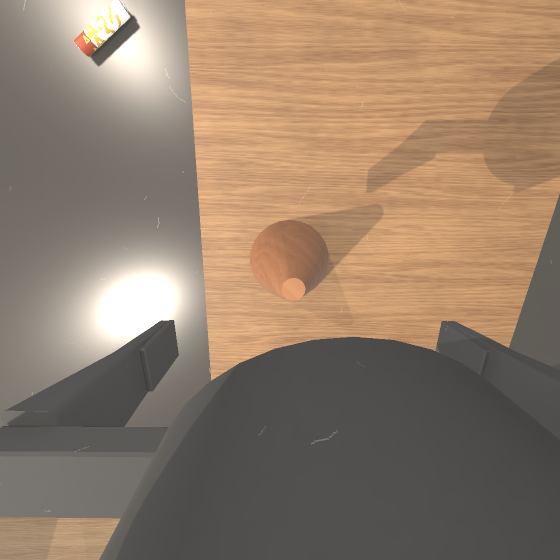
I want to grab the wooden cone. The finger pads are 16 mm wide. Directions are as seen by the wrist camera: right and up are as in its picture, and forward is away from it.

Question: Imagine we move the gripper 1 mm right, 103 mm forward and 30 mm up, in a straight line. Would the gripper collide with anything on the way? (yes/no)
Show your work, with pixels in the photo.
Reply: Path of the gripper's tip: [306, 338] to [293, 272]
Height above the table: 139 mm to 32 mm
After 100 mm, the body of the gripper hits the wooden cone at [296, 300].
Answer: yes

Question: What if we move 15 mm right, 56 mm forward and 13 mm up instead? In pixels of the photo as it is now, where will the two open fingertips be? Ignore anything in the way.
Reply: [238, 295] and [402, 295]

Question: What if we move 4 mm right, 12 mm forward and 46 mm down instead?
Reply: [198, 432] and [428, 433]

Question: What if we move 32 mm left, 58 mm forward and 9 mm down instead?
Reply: [166, 329] and [327, 330]

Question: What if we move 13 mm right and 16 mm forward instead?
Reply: [218, 329] and [441, 330]
